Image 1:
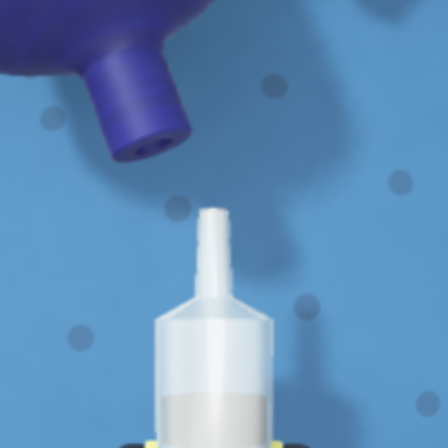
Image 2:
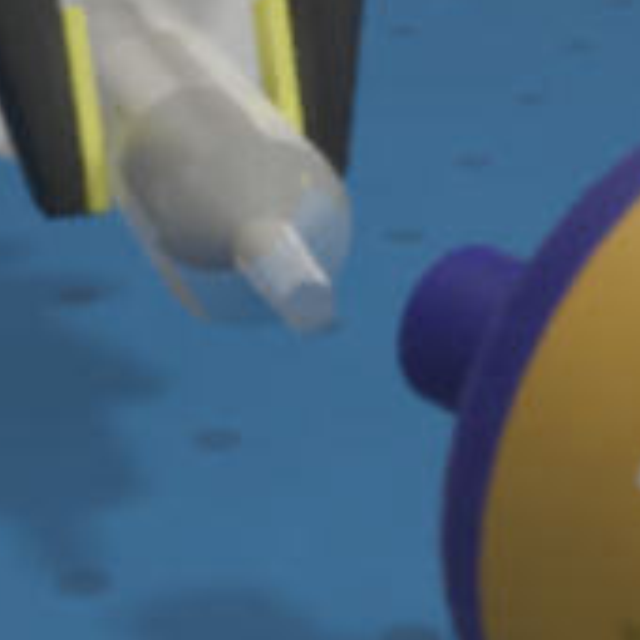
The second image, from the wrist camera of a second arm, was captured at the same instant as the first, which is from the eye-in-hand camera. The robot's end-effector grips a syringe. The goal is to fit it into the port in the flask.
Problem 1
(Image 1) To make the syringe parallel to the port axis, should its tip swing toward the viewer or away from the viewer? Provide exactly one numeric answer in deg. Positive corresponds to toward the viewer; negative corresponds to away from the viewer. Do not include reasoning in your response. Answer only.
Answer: +1

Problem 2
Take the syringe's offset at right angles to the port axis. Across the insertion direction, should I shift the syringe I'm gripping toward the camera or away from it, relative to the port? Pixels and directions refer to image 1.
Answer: I should shift it toward the camera.

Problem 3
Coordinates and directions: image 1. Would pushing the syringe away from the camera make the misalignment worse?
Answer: Yes

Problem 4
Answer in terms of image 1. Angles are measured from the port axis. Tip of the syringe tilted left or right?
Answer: Right

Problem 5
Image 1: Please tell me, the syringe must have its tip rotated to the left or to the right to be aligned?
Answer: To the left.

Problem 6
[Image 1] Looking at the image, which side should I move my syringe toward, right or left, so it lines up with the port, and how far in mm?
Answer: Left, 5 mm
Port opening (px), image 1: (153, 146)
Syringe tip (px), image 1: (213, 211)
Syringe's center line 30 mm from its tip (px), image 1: (214, 430)
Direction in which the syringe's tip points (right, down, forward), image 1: [0.00, -1.00, -0.07]
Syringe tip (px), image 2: (309, 305)
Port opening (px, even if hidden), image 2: (458, 323)
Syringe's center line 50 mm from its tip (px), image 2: (152, 103)
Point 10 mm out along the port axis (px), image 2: (370, 283)
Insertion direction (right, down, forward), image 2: [0.63, 0.38, -0.68]
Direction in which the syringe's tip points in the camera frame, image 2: [0.34, 0.48, -0.81]
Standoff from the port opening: 11 mm
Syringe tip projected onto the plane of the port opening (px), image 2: (406, 353)
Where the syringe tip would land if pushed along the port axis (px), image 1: (186, 136)

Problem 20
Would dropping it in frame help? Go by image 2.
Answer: No
